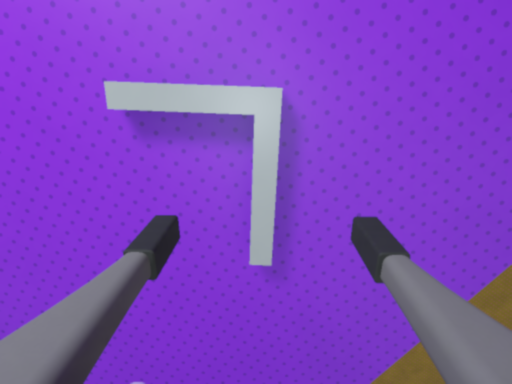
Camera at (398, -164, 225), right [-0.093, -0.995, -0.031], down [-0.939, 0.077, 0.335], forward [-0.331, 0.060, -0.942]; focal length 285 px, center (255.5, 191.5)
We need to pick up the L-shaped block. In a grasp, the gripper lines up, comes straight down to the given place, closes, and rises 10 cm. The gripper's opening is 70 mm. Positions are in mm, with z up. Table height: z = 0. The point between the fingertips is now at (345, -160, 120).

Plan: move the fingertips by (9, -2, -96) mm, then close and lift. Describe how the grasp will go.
The fingers miss it, and close on air.

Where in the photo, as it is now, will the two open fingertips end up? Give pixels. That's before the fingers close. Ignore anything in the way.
(217, 155) and (316, 155)

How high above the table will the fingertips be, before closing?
24 mm

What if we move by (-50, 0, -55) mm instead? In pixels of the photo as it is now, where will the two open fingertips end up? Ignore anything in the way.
(217, 258) and (325, 259)

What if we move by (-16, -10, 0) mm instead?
(210, 260) and (375, 261)

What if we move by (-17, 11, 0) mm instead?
(162, 264) and (324, 266)

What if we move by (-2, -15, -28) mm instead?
(225, 203) and (365, 204)
